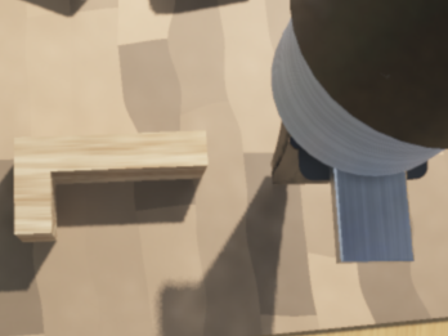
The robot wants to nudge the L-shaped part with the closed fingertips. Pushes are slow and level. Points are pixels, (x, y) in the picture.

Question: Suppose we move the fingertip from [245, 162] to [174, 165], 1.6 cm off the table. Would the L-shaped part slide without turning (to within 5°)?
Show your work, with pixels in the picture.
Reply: In the picture, it goes mostly left.
The center of mass is at [93, 170].
The push's line passes through the center of mass.
Pushing left, through the center of mass, slides it with almost no turn.
Answer: Yes
